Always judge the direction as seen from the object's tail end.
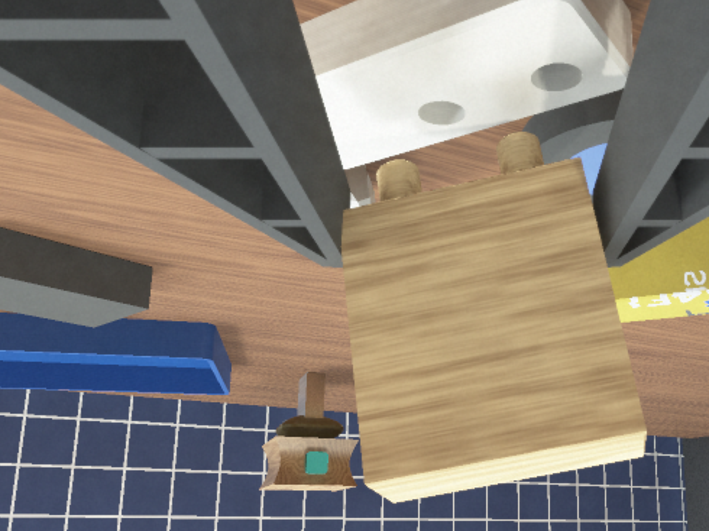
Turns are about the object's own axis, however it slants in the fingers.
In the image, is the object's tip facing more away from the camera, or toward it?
Away
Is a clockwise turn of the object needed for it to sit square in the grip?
Yes
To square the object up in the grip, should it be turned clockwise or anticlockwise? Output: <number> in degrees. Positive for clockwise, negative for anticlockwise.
10
